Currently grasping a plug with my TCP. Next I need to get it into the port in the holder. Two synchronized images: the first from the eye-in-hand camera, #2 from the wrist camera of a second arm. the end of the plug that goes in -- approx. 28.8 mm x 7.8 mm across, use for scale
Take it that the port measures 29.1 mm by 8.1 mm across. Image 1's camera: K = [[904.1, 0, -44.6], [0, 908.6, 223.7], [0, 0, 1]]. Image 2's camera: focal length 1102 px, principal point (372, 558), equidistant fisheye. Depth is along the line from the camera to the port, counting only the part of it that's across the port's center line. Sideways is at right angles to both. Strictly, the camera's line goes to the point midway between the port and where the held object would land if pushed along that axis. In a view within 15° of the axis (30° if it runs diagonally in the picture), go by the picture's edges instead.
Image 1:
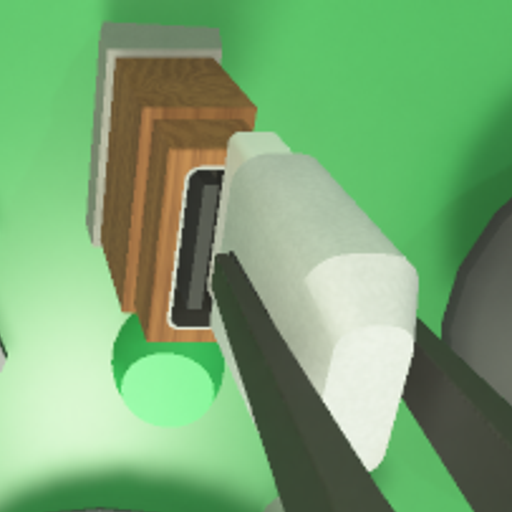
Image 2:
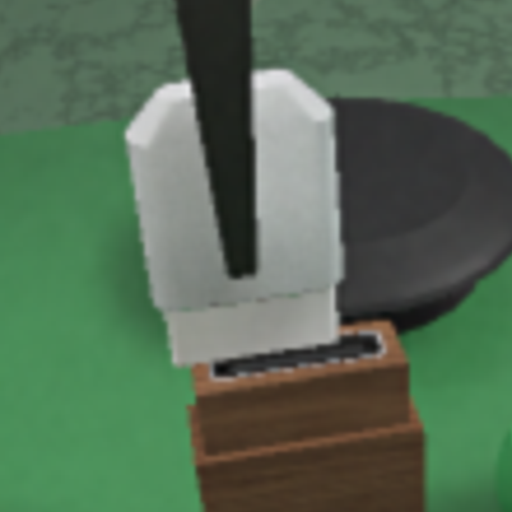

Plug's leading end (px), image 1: (241, 216)
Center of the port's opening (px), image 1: (203, 251)
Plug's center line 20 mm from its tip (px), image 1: (281, 280)
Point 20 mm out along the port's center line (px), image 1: (237, 319)
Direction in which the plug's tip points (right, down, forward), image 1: [0.00, -0.45, 0.89]
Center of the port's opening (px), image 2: (295, 354)
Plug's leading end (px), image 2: (254, 344)
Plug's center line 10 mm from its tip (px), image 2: (248, 294)
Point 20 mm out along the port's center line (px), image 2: (285, 249)
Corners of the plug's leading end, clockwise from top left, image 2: (171, 346), (332, 321), (339, 343), (174, 369)
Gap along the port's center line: 0 mm
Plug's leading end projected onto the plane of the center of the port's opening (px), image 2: (254, 345)
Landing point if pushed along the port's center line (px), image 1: (241, 215)

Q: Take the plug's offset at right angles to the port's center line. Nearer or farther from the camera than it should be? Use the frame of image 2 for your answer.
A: farther
